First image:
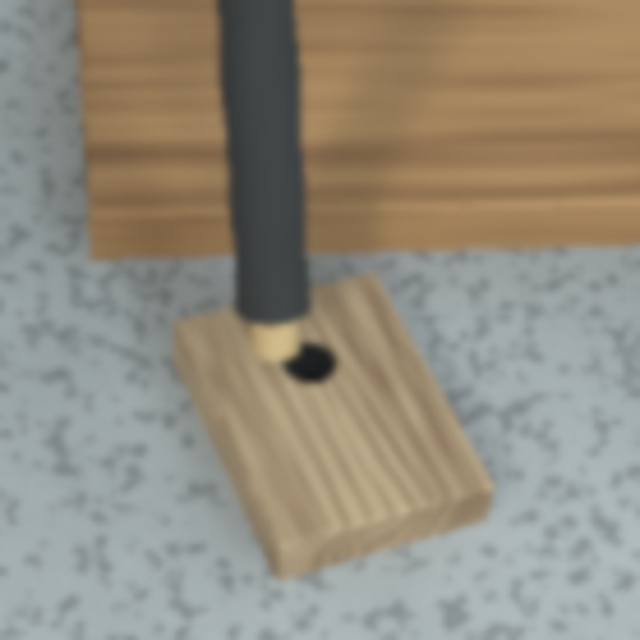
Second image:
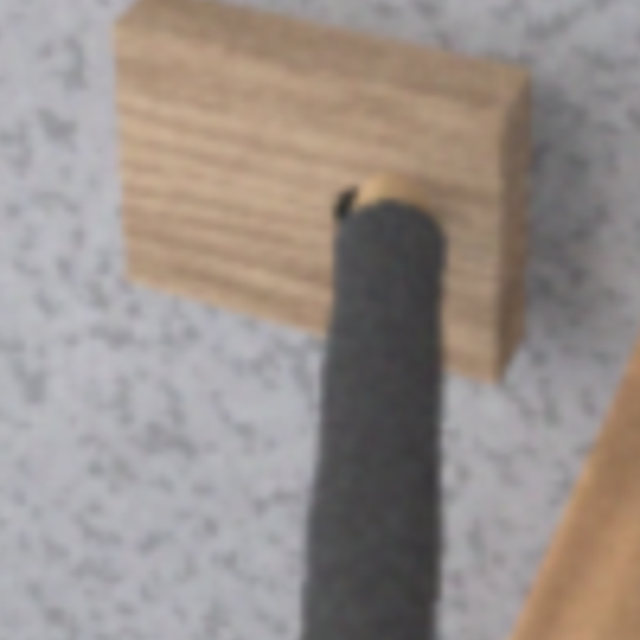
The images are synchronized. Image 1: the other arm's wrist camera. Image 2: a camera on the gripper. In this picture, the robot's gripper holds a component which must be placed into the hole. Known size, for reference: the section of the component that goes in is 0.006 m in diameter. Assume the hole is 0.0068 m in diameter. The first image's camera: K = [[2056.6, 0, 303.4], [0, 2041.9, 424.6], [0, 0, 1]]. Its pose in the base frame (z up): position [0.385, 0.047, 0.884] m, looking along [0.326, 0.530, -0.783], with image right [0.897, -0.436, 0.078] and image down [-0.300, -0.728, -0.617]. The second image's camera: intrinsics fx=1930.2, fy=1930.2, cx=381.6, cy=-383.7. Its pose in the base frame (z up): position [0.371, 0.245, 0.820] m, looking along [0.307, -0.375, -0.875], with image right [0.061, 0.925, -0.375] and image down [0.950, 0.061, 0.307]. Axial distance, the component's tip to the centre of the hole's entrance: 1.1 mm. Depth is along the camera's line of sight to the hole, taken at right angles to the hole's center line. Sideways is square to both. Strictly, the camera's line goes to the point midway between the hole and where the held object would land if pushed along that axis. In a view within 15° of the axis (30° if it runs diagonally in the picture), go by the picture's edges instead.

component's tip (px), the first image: (275, 349)
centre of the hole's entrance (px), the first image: (309, 362)
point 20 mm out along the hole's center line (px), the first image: (323, 251)
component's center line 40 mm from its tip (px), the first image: (258, 43)
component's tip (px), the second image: (392, 200)
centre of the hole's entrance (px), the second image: (370, 220)
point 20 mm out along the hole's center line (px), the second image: (269, 374)
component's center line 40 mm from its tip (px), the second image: (371, 592)
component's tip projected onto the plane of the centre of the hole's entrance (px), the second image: (397, 192)
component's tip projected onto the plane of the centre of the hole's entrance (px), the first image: (275, 354)
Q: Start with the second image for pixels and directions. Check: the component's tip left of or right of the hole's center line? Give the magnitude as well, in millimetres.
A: right, 0.7 mm
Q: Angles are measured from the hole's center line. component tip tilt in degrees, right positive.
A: -17.9
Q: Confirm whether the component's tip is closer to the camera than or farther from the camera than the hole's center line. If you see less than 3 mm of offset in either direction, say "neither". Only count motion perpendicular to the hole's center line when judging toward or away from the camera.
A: closer
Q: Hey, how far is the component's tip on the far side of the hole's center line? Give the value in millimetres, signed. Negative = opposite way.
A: -4.3
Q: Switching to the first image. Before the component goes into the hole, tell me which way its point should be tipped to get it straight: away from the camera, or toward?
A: Away
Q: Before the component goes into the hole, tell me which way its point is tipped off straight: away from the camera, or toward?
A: Toward
